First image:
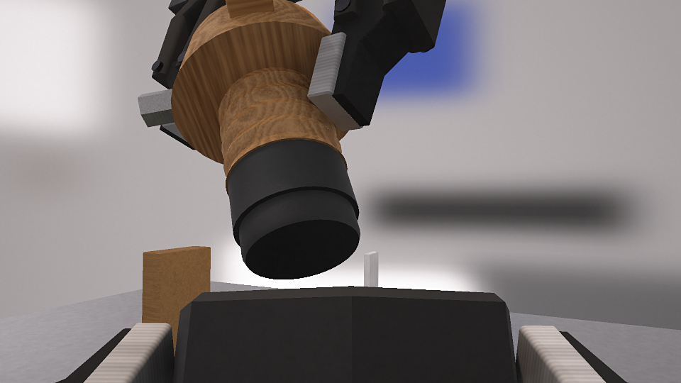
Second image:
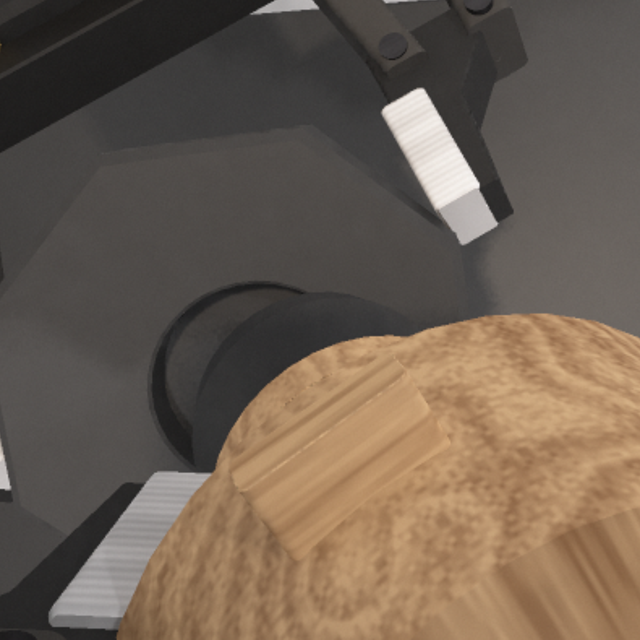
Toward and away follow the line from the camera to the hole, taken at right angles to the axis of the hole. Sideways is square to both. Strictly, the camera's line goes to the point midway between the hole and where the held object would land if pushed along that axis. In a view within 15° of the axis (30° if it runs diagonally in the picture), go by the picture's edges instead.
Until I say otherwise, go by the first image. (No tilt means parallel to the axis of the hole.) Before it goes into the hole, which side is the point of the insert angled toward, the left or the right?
It's angled toward the right.
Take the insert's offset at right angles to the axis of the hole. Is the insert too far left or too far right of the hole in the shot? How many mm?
Left, 8.1 mm
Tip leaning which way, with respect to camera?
Toward the camera.
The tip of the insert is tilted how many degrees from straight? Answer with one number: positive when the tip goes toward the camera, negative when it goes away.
+18°
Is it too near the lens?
No
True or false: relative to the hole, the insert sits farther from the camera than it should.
True
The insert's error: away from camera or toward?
Away from the camera.
